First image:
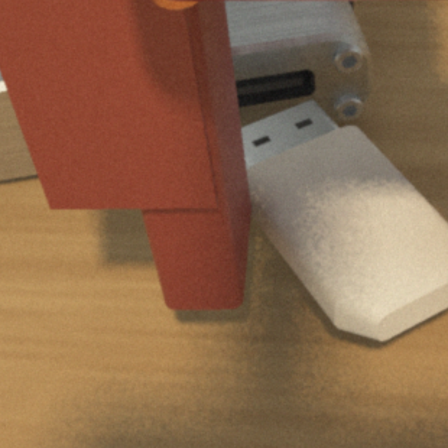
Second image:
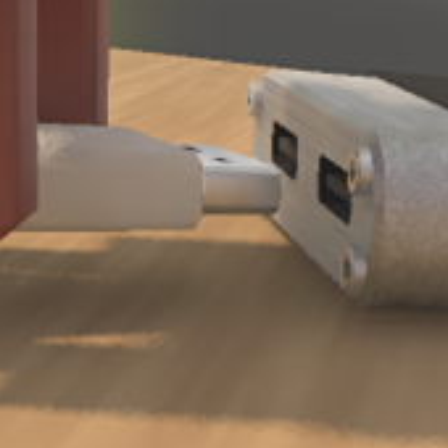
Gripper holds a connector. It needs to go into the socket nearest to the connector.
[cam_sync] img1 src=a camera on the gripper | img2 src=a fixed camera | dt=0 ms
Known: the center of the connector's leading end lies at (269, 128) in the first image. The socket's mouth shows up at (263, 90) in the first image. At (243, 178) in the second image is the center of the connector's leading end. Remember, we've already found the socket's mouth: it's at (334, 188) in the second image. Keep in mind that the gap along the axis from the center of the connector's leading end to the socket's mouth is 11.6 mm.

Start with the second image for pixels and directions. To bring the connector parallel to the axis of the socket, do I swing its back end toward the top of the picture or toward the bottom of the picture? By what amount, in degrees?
2 deg up
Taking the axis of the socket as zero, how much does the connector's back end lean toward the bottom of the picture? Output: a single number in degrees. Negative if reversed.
+2
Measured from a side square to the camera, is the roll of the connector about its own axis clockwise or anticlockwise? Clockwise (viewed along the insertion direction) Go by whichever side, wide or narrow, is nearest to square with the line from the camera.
Clockwise
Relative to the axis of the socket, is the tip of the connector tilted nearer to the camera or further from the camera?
Further
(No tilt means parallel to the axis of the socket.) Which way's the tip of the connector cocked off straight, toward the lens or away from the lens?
Away
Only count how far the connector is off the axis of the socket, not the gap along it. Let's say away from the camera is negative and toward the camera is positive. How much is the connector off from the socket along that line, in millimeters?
-0.8 mm
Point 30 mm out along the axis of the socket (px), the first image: (295, 199)
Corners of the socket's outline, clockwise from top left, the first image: (209, 84), (314, 68), (315, 95), (213, 111)
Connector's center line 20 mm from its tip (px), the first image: (325, 193)
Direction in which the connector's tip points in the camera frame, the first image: [-0.54, -0.62, 0.57]
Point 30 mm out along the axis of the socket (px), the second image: (92, 174)
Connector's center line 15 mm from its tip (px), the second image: (131, 177)
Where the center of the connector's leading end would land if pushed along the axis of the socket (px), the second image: (332, 184)
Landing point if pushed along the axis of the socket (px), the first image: (258, 89)
